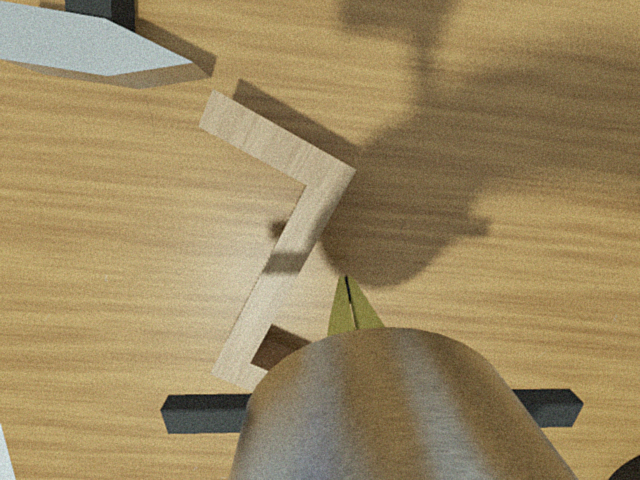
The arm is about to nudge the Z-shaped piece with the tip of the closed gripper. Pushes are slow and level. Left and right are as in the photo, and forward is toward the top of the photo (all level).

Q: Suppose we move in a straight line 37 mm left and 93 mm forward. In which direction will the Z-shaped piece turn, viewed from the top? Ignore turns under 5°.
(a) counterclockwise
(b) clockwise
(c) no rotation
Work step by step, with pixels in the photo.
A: The push goes from (345, 279) to (276, 108).
In the photo, it goes mostly up.
The center of mass is at (279, 272).
The push's line passes right of the center of mass.
Pushing up, right of the center of mass, turns it counterclockwise.
Answer: a
